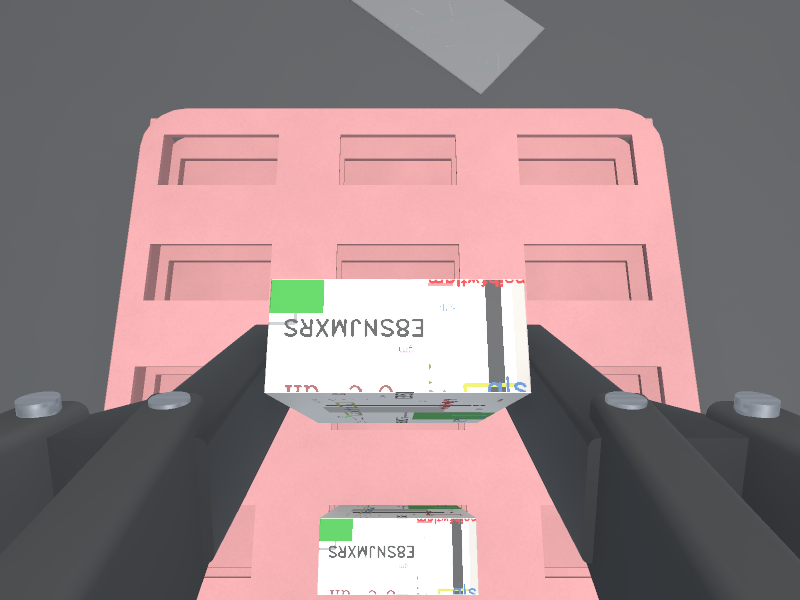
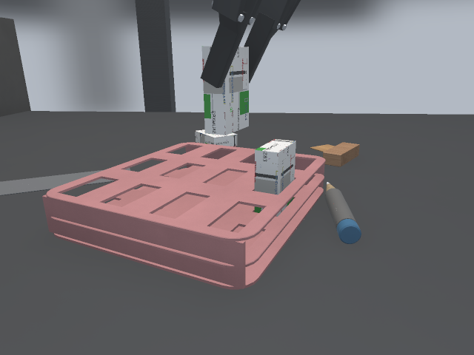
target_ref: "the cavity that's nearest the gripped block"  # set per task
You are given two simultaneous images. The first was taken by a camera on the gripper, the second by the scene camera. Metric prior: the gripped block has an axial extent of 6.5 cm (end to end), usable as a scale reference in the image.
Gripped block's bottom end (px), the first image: [397, 387]
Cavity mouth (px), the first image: [397, 397]
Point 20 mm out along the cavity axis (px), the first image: [398, 390]
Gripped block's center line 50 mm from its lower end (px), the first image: [397, 352]
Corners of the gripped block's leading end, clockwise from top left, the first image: [321, 353], [474, 353], [476, 423], [318, 423]
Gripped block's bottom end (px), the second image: [227, 129]
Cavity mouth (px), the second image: [226, 176]
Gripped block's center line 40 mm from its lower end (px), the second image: [227, 80]
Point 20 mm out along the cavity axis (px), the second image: [226, 154]
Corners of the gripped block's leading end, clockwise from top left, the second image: [205, 133], [229, 124], [248, 126], [225, 135]
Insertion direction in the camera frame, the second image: [0.01, 0.95, 0.32]
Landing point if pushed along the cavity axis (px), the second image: [228, 176]
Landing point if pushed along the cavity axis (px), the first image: [397, 403]
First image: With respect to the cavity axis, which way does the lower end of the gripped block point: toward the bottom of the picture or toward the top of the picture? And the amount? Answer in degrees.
0.0 degrees
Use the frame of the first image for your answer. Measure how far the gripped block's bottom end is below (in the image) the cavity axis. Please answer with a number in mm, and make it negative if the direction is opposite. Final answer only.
2.1
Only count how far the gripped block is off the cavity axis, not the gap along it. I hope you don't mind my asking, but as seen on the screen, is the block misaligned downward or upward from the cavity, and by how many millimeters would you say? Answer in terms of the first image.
Downward, 2.1 mm
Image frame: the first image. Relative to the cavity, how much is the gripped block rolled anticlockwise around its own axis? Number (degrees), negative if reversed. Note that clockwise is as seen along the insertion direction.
0.0
